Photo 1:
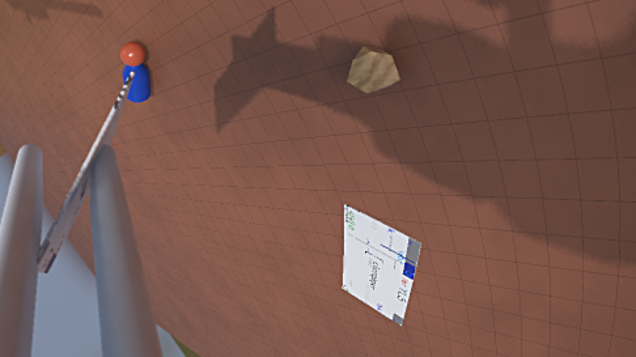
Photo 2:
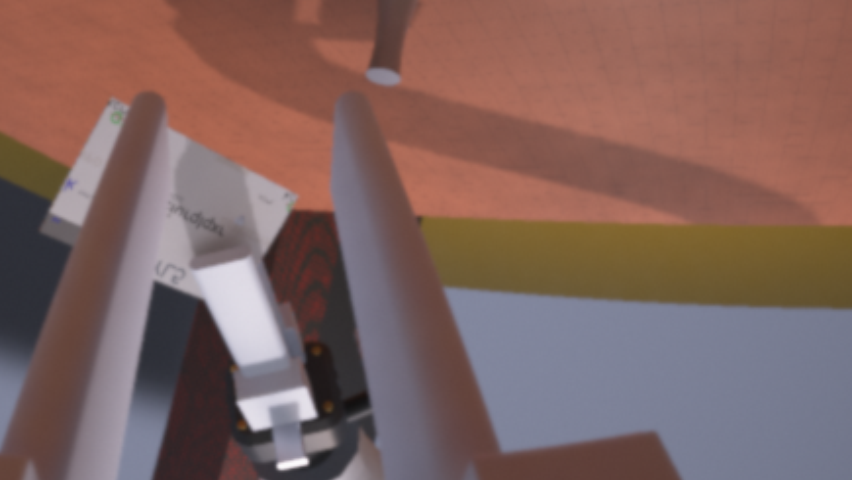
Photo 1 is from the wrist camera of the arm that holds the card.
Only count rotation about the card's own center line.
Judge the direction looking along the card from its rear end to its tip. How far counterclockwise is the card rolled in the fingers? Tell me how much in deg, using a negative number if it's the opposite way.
-27
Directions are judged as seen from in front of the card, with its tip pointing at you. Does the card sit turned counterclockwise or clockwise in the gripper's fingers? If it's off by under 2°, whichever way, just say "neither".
counterclockwise
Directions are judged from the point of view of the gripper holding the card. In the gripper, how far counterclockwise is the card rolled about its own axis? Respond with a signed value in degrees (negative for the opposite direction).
-27
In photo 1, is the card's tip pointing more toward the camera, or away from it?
away
